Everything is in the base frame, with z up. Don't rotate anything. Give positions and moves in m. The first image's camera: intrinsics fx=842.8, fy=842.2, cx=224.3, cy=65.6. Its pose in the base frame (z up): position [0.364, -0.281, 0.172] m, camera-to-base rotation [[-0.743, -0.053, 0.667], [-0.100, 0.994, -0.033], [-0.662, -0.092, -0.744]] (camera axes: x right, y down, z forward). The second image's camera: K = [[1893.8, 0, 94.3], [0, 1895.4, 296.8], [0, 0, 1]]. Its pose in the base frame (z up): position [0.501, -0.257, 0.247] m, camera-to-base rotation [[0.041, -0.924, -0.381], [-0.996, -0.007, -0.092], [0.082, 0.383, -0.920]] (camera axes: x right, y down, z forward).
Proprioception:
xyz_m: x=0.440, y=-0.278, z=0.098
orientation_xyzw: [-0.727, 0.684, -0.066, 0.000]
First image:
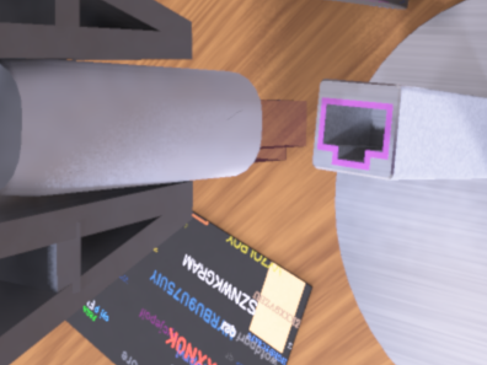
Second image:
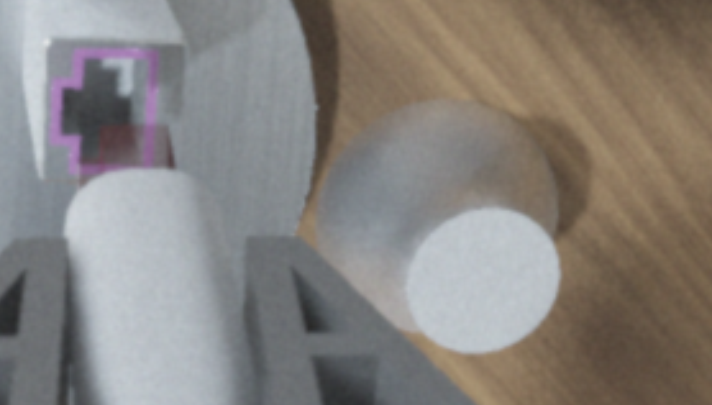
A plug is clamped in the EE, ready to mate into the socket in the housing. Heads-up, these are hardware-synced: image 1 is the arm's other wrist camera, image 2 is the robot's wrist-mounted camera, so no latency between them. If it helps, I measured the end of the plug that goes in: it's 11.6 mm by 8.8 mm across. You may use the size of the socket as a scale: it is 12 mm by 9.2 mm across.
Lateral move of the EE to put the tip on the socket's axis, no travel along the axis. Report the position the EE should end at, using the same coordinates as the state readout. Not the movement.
x=0.440, y=-0.278, z=0.098

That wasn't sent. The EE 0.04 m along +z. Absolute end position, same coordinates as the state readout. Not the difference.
x=0.440, y=-0.278, z=0.138

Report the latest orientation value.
[-0.727, 0.684, -0.066, 0.000]
